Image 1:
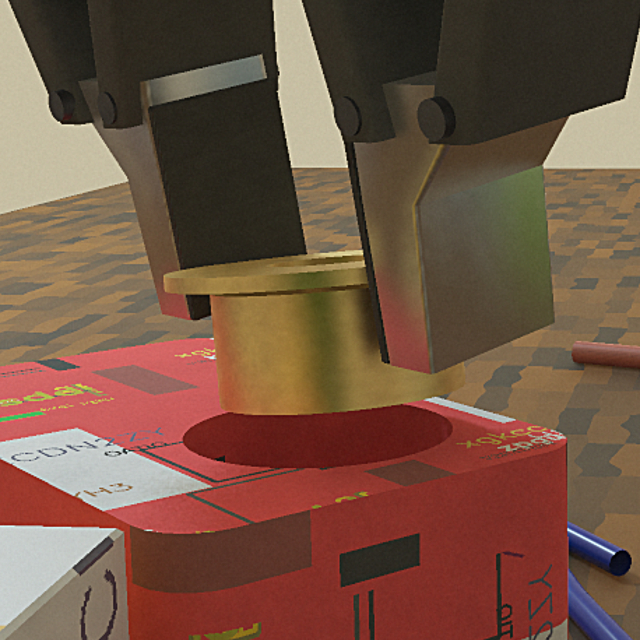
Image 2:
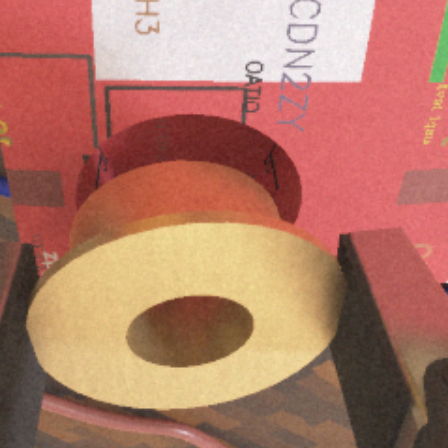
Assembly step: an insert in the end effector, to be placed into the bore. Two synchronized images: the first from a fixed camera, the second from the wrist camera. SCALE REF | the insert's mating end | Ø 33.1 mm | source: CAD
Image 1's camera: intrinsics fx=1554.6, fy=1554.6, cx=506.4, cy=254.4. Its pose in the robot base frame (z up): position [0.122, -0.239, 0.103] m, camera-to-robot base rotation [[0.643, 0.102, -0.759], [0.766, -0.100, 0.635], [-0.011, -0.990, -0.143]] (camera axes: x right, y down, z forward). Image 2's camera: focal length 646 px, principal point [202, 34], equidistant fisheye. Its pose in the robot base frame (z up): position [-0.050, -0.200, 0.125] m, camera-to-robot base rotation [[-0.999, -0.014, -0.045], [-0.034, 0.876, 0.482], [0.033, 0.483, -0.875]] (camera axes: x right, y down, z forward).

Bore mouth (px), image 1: [319, 431]
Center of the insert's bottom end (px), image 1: [343, 393]
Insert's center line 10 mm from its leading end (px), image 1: [337, 319]
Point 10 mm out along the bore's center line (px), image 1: [317, 358]
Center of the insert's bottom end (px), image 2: [175, 240]
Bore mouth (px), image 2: [189, 205]
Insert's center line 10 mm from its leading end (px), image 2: [183, 289]
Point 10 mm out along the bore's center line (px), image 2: [190, 251]
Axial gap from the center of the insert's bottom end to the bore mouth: 5.2 mm
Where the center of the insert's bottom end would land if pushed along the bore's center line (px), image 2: [175, 217]
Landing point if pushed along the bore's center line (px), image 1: [344, 430]

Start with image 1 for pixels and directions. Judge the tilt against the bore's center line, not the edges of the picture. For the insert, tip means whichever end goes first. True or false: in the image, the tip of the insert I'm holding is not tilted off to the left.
True

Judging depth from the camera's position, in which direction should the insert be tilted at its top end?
Toward the camera's position
